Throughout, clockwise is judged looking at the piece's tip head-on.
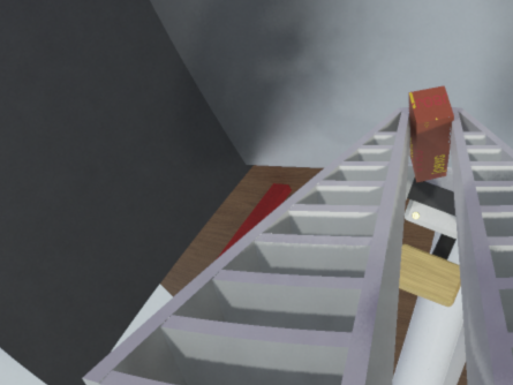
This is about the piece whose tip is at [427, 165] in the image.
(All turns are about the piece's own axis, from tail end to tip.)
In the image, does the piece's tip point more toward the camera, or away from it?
away
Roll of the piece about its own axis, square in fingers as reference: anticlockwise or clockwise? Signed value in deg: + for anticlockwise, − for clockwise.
-14
